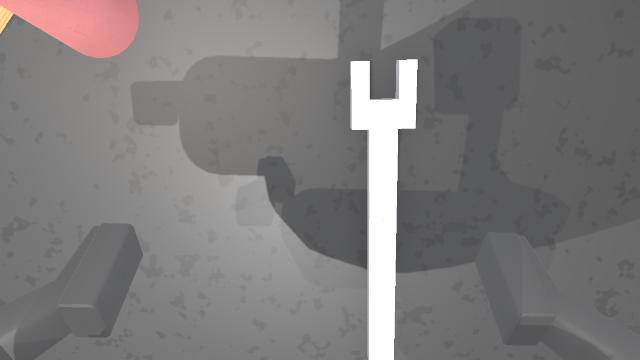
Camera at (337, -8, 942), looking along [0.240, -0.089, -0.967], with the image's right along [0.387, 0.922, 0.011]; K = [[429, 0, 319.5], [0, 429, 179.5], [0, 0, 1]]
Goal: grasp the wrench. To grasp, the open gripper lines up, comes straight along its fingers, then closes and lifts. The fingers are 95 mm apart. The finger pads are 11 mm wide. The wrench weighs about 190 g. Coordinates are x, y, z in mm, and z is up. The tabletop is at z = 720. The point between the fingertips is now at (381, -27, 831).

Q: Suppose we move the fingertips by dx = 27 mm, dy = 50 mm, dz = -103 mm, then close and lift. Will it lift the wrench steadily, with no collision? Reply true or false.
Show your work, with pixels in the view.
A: Open fingertips: (330, 170) and (514, 175)
Their height above the table: 8 mm
Way in: clear.
The fingers overlap it by 3 mm from their tips.
Width at the pads: 14 mm
Once gripped, the pads press on it about 10° from head-on.
Weight: about 190 g
Center of mass: (381, 212)
The pads can hold that.
Answer: true

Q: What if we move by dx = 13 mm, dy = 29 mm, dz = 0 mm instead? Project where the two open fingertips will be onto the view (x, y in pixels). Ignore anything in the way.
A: (255, 241) and (593, 249)

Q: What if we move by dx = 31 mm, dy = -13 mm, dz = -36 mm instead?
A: (186, 285) and (436, 290)

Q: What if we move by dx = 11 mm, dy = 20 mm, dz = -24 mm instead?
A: (238, 218) and (520, 224)

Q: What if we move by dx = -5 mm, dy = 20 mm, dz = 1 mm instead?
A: (193, 198) and (544, 206)
